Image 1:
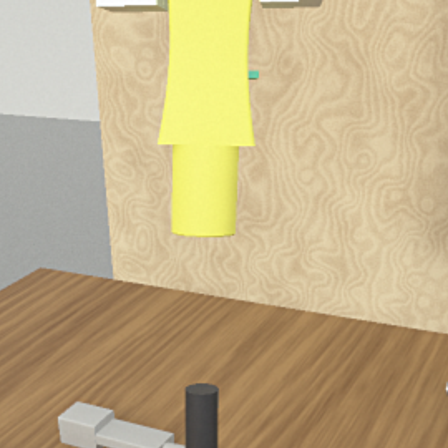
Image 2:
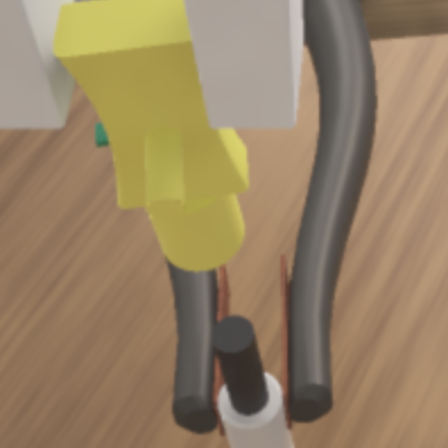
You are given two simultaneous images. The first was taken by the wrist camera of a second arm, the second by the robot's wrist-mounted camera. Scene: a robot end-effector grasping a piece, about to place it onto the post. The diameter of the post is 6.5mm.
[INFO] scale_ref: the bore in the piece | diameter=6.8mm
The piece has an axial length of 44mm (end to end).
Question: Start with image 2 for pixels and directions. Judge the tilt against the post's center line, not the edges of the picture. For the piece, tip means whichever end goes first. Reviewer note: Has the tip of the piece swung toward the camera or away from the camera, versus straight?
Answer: The tip has swung 2.7° away from the camera.

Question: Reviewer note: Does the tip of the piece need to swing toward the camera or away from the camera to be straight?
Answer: The tip needs to swing 2.7° toward the camera.

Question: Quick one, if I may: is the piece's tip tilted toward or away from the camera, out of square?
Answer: Away

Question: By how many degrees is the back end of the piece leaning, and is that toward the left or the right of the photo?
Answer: 2.1°, toward the left.

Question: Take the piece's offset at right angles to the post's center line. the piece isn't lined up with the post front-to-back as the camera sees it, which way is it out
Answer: forward, toward the camera

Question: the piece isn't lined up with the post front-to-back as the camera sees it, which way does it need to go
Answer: back, away from the camera

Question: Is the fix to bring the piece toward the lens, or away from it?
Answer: Away from the lens, 1 mm.
